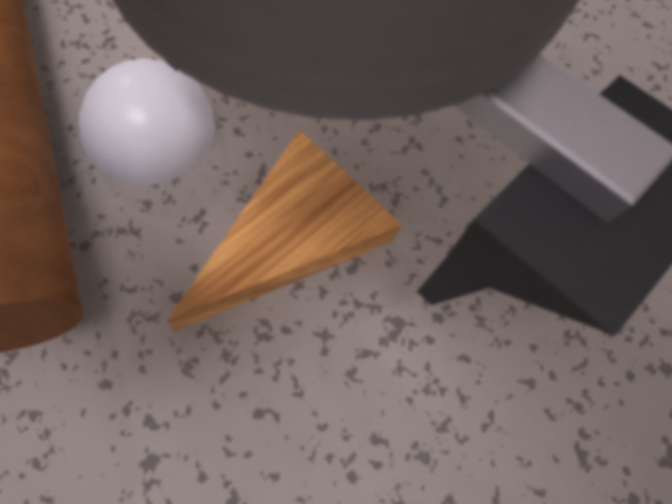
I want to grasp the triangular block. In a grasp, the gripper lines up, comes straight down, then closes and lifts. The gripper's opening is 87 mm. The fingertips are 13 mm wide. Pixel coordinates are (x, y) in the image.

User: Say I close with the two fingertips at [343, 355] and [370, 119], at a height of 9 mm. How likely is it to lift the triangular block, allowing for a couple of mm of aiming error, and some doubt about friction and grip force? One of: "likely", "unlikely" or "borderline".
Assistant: borderline
